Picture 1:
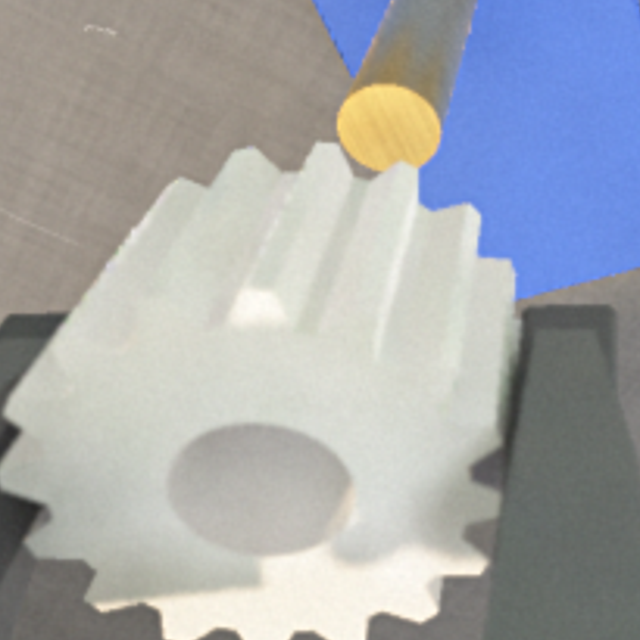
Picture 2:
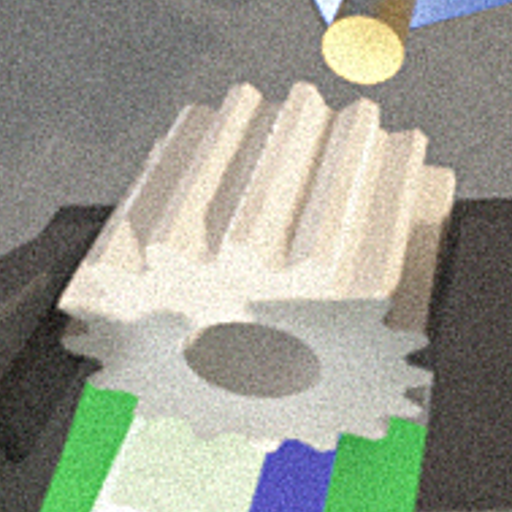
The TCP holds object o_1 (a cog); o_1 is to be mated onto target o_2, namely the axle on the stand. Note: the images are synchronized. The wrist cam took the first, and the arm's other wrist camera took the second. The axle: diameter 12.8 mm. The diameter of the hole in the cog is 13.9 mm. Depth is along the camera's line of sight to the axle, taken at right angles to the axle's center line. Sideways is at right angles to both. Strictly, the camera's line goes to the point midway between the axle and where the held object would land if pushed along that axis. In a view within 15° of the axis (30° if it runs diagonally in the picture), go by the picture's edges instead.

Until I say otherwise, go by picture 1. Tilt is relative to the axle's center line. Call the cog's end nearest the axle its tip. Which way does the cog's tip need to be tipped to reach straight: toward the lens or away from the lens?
Toward the lens, by 4°.
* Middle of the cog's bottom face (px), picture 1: (325, 314)
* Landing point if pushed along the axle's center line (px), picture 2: (362, 47)
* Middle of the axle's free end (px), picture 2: (363, 50)
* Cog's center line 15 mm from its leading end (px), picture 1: (286, 425)
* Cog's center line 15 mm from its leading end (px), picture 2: (274, 300)
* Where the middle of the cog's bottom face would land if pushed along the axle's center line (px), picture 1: (389, 133)
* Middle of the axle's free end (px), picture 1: (389, 129)
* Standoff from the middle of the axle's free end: 35 mm
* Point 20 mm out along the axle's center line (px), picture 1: (356, 221)
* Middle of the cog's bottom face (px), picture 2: (310, 198)
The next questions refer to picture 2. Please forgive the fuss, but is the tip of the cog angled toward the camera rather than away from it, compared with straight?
Yes
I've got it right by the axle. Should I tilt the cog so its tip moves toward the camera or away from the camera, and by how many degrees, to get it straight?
Tip away from the camera, 4°
